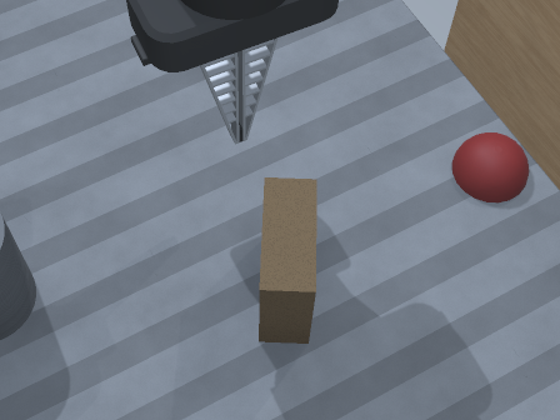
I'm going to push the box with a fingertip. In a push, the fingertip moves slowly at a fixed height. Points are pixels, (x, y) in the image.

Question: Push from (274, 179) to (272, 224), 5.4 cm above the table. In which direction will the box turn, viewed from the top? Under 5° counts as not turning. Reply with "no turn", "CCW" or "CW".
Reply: CCW
